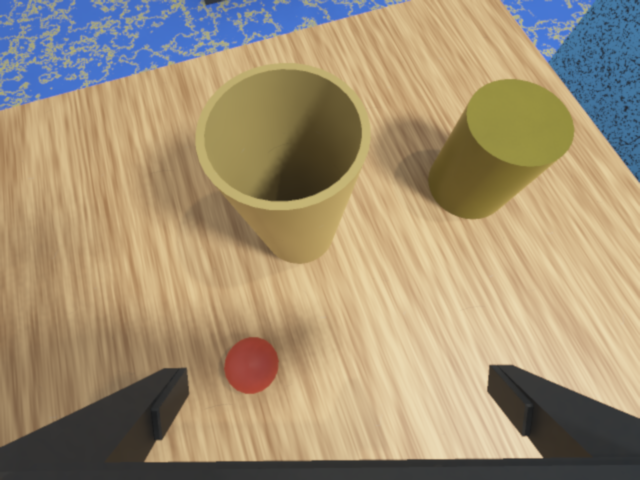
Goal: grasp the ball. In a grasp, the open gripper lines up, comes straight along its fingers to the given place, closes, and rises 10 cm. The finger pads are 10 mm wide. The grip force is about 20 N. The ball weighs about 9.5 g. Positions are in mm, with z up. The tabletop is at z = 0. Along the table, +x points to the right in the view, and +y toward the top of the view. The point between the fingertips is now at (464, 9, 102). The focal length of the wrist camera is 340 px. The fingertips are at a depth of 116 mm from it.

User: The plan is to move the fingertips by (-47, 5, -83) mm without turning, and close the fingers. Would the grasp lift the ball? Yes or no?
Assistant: Yes
